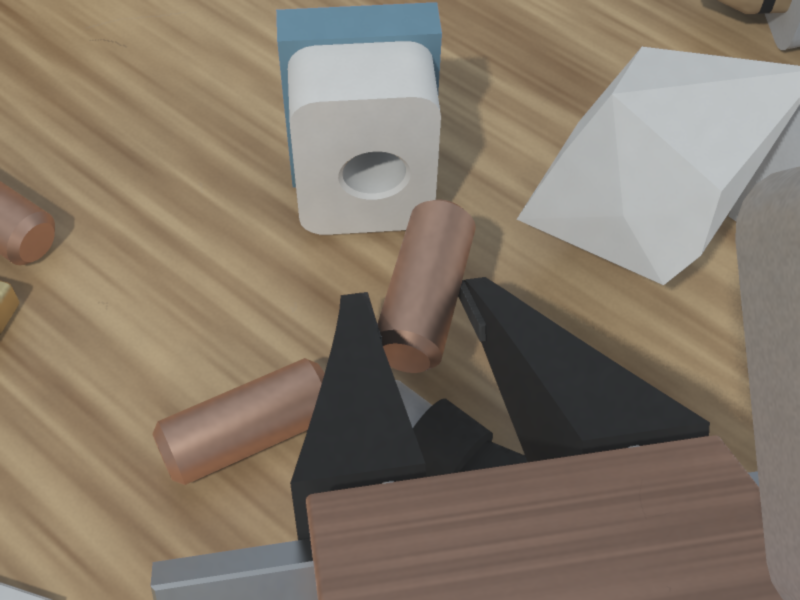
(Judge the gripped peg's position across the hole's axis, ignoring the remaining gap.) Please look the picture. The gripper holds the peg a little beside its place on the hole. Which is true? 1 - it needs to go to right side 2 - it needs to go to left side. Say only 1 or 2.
2

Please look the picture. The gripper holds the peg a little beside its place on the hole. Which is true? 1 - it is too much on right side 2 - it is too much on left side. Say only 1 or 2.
1

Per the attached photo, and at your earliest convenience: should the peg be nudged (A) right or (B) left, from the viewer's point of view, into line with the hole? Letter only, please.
B

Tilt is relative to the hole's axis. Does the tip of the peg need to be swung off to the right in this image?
No.

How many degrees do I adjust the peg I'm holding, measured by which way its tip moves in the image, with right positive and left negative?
-19°

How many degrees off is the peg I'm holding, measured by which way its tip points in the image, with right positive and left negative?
19°

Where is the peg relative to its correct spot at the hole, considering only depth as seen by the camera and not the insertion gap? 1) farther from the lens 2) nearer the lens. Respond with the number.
2

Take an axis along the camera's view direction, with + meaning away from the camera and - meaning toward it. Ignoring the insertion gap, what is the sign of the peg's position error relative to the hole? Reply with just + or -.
-

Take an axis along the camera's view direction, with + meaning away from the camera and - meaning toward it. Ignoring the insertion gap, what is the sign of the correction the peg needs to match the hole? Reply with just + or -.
+
